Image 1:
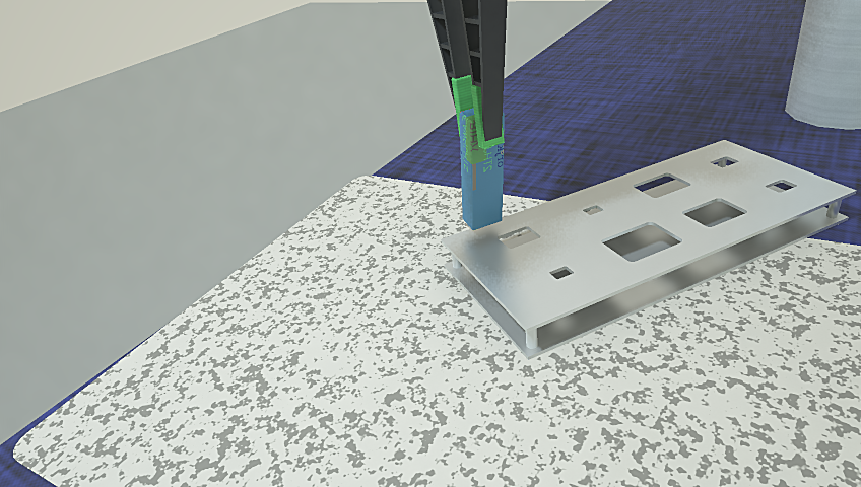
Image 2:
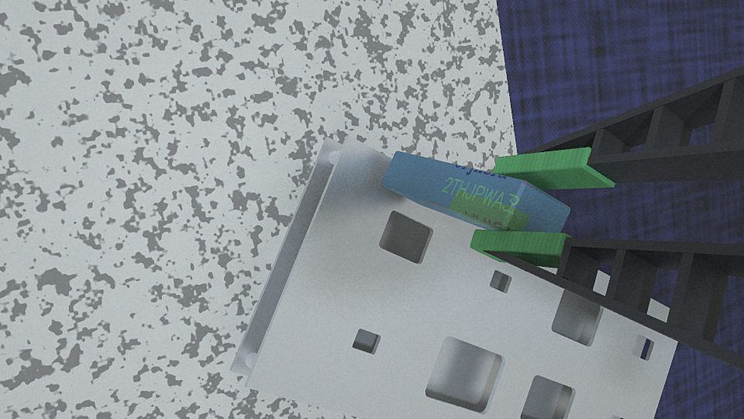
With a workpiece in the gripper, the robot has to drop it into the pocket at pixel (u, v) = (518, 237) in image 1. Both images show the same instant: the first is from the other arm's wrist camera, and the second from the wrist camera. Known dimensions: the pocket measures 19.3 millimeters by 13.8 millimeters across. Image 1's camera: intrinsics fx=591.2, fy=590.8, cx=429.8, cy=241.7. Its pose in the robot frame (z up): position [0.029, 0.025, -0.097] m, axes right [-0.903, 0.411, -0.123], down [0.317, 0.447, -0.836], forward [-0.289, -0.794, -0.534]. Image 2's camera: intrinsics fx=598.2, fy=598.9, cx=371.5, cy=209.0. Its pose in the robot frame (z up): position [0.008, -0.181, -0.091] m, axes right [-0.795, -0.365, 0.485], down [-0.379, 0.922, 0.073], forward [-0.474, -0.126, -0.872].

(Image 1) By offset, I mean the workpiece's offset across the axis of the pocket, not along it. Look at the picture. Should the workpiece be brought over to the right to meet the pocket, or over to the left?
right
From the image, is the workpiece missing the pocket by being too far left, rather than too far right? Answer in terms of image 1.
Yes
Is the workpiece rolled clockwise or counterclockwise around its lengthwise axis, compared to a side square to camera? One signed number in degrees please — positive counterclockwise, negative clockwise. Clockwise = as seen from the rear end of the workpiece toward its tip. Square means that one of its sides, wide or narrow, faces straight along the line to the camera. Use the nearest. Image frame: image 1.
29
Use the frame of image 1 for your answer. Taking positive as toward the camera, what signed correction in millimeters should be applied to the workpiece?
+10.1 mm
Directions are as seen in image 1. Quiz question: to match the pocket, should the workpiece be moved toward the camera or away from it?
Toward it
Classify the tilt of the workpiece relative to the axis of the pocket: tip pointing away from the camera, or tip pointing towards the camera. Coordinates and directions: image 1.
away
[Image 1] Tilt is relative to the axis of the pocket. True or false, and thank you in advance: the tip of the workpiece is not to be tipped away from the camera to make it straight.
True
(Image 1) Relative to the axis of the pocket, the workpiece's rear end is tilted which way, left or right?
right
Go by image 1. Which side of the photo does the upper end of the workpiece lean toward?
The right.
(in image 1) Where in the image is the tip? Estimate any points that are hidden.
x=482, y=220
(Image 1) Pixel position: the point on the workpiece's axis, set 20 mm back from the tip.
x=482, y=189
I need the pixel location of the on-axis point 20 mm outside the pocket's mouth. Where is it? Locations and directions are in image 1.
x=517, y=204
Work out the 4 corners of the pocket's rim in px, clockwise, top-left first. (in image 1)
x=496, y=237, x=527, y=225, x=541, y=237, x=509, y=249
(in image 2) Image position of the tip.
x=408, y=177
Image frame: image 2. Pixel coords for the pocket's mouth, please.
x=406, y=237
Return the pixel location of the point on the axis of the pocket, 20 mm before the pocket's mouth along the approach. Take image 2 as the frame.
x=440, y=244
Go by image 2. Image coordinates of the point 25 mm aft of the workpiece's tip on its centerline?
x=449, y=190
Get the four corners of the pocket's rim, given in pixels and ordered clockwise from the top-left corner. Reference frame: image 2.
x=392, y=208, x=434, y=229, x=420, y=265, x=377, y=246
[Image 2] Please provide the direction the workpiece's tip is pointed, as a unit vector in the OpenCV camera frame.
[-0.44, -0.20, 0.88]
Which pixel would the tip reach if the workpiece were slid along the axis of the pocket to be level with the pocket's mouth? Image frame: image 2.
x=399, y=177
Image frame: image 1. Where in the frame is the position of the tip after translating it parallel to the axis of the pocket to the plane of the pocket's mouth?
x=483, y=229
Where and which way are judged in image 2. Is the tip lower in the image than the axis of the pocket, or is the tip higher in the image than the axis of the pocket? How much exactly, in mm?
20.3 mm higher
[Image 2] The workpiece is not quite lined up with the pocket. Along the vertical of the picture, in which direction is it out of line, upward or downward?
Upward
